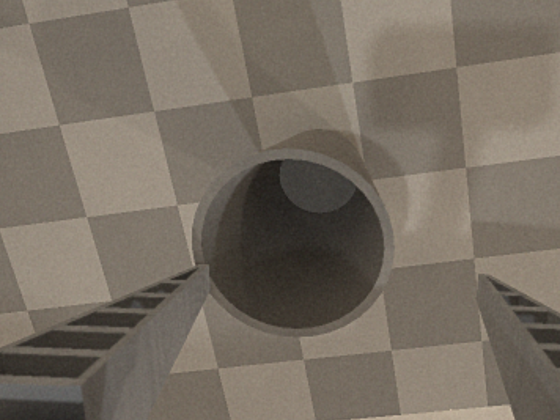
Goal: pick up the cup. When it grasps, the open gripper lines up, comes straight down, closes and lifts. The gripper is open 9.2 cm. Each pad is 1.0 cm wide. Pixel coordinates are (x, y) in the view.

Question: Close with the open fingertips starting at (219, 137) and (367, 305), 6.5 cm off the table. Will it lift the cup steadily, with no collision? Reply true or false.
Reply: true
